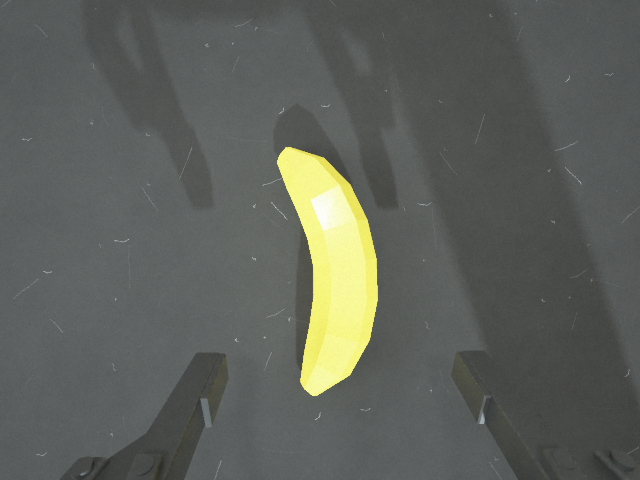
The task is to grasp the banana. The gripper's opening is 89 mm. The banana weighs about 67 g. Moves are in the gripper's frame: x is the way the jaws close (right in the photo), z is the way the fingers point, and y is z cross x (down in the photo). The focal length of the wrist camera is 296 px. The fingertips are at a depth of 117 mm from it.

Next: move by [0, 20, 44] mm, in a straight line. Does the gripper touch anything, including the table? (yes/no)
yes

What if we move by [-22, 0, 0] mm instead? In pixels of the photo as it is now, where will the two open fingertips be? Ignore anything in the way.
[171, 365] and [397, 363]
